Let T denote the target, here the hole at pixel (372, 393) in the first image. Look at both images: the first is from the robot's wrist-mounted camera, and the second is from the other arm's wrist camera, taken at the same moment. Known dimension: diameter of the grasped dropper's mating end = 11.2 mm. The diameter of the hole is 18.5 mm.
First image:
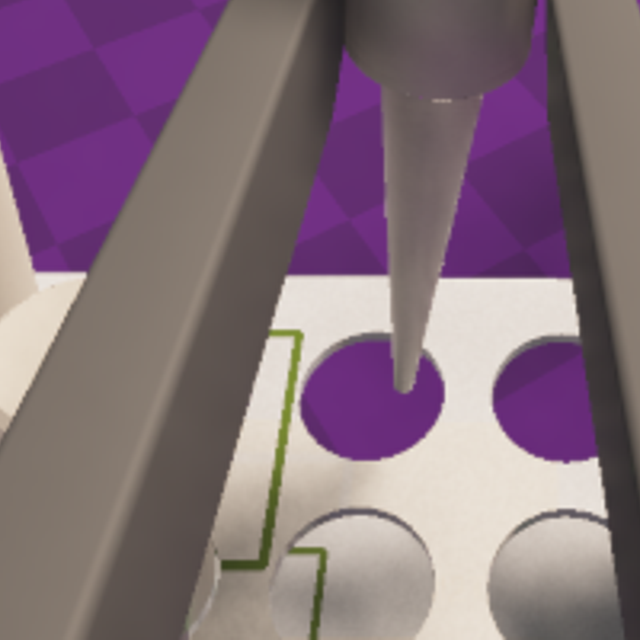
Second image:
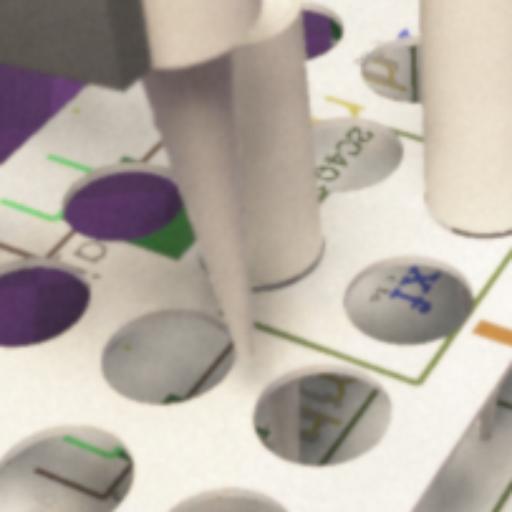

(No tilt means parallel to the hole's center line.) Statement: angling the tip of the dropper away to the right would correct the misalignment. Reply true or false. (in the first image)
true

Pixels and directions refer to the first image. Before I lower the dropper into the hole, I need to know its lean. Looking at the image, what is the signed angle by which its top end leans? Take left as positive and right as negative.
-5°

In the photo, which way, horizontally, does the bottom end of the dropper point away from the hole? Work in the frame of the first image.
Left

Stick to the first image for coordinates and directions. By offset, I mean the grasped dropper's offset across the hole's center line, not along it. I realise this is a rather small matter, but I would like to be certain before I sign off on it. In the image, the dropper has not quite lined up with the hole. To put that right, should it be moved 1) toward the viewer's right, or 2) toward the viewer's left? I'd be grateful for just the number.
2

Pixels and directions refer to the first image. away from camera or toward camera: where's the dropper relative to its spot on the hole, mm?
toward camera, 7.8 mm

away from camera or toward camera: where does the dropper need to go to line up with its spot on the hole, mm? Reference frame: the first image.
away from camera, 7.8 mm

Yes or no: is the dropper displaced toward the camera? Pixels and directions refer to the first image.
Yes
